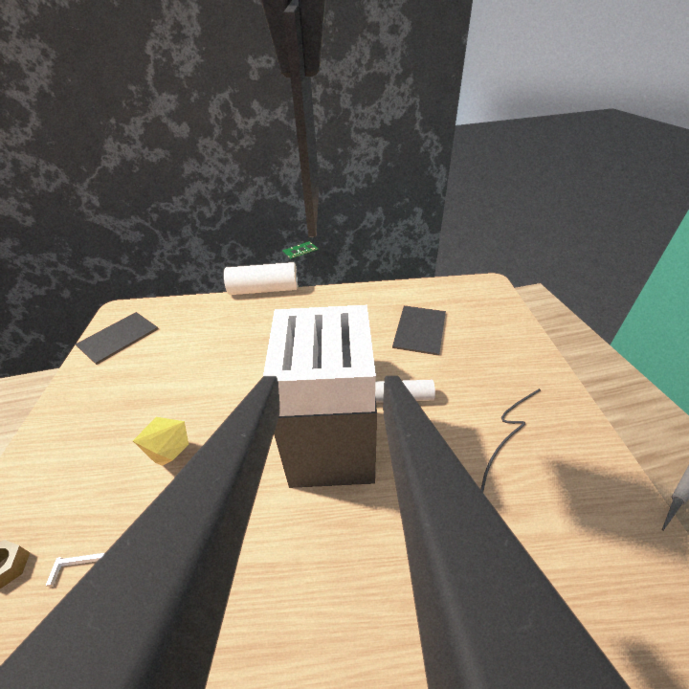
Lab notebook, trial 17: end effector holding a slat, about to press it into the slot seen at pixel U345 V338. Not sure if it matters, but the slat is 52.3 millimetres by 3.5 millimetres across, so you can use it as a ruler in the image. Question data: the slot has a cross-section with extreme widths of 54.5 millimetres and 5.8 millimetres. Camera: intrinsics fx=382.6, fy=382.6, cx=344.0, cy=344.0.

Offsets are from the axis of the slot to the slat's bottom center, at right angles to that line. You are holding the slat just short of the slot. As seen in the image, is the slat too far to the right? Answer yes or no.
No

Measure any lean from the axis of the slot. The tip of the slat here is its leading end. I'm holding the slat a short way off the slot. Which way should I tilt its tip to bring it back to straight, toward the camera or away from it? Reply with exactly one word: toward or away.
toward

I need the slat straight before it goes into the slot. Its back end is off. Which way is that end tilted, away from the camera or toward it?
Toward the camera.

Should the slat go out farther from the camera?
Yes

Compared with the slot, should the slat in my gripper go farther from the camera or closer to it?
It should go farther from the camera.
